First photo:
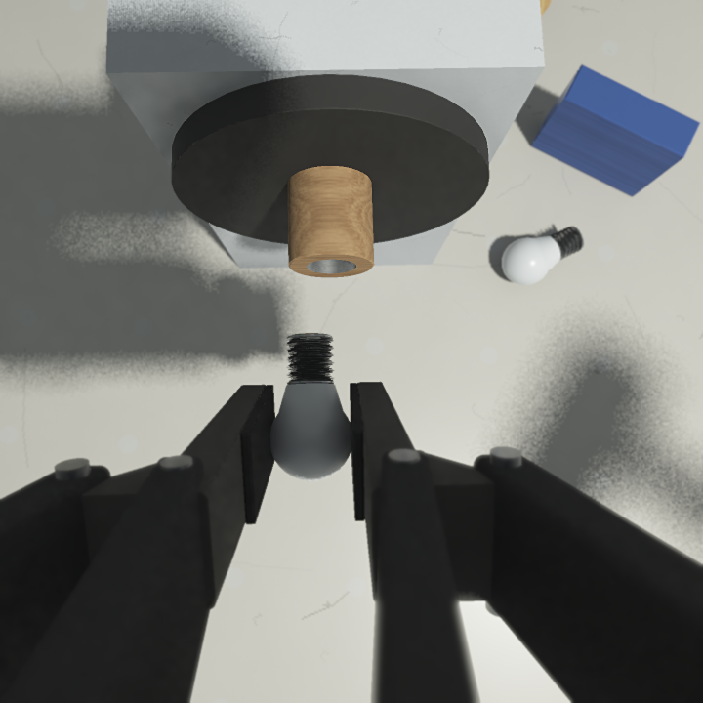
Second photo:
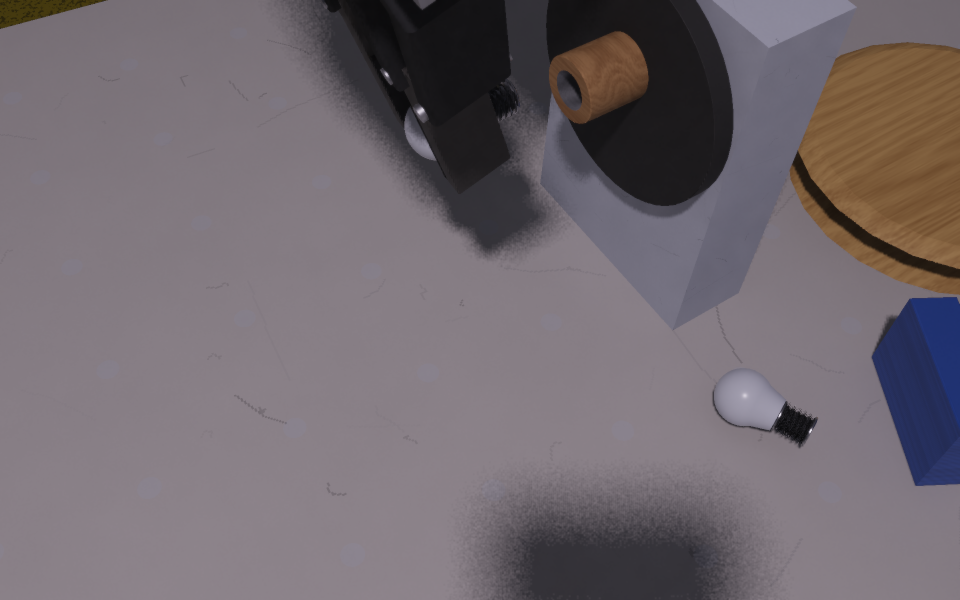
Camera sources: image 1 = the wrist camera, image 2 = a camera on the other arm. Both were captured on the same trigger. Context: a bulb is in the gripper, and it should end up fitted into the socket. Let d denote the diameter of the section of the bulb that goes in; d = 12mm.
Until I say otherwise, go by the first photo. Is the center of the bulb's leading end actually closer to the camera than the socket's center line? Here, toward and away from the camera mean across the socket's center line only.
Yes
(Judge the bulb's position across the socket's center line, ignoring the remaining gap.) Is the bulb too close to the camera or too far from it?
Too close
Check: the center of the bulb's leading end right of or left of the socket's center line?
Left
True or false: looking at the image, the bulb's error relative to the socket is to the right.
False
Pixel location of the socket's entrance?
(331,266)
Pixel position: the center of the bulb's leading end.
(309,336)
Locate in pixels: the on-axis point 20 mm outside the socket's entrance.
(333,344)
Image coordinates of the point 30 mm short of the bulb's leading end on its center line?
(311,459)
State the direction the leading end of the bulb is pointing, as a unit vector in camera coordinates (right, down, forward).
[-0.03, -0.99, 0.13]
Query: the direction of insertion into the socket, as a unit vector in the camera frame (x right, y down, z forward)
[-0.03, -0.99, 0.13]
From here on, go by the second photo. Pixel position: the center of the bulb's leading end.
(509,95)
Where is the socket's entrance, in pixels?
(569,90)
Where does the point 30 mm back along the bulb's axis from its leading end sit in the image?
(424,132)
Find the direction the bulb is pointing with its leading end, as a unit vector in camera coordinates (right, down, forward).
[0.84, -0.43, 0.34]
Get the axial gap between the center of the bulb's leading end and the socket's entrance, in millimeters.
18.3 mm
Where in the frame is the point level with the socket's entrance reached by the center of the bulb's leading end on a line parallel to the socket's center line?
(559,73)
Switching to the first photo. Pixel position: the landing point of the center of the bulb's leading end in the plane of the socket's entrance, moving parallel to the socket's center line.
(308,264)
